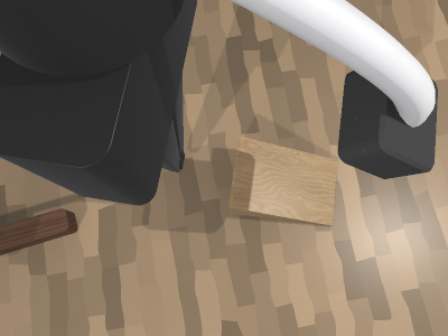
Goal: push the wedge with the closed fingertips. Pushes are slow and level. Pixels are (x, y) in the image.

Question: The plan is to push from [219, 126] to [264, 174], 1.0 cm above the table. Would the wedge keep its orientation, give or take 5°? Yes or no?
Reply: Yes
